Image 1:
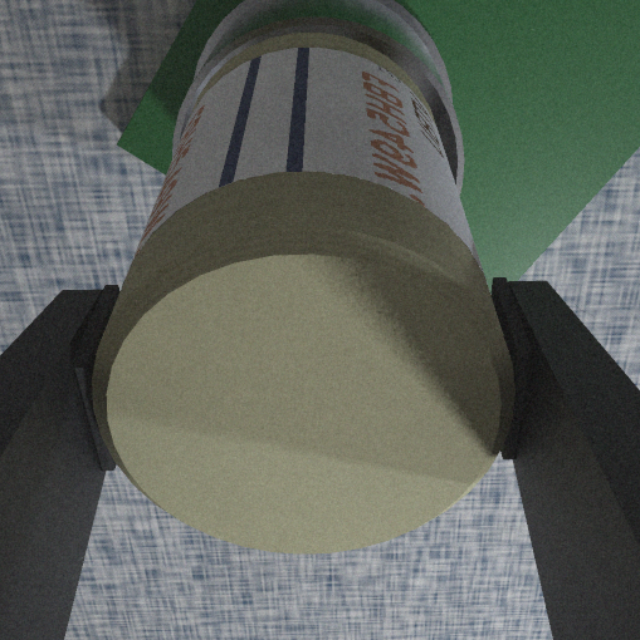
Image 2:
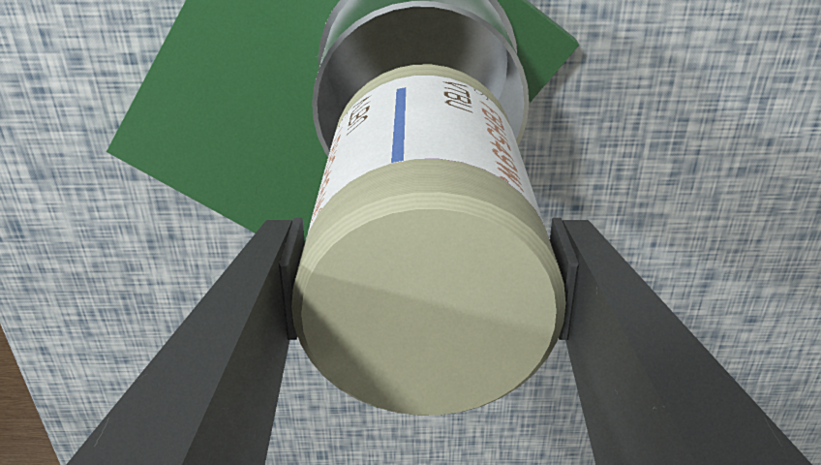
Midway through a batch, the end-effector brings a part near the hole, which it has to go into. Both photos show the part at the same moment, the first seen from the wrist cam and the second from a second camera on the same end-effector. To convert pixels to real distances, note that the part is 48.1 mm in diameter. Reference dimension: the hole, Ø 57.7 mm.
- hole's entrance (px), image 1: [319, 172]
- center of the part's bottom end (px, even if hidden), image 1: [313, 161]
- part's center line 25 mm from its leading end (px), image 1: [312, 220]
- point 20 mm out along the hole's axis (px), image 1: [316, 209]
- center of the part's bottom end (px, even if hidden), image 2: [423, 150]
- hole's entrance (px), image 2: [420, 111]
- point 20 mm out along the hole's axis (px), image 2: [422, 142]
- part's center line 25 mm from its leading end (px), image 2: [424, 191]
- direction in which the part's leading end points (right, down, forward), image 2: [0.00, -0.50, 0.87]
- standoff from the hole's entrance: 11.7 mm
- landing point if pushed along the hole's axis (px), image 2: [422, 132]
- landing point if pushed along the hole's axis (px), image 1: [315, 142]
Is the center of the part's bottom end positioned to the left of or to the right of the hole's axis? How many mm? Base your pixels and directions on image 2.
0.1 mm right
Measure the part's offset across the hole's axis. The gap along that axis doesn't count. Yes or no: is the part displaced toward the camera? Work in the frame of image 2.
No
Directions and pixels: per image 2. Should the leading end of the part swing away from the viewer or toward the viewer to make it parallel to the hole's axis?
toward
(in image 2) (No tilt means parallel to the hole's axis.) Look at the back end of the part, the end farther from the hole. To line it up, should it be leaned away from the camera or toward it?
Away
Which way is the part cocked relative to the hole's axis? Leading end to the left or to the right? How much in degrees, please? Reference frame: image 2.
1° right
